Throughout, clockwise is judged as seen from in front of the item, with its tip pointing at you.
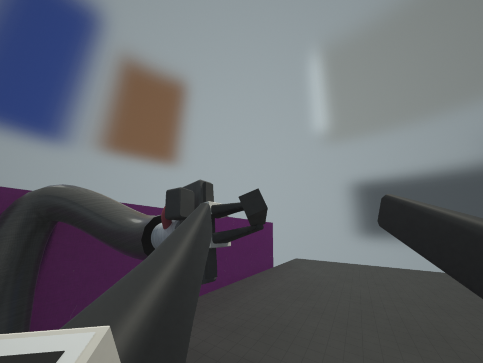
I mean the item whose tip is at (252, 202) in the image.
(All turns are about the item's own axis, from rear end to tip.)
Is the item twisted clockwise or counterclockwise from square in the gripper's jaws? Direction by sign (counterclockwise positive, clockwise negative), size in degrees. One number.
17
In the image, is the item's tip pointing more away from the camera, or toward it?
Toward
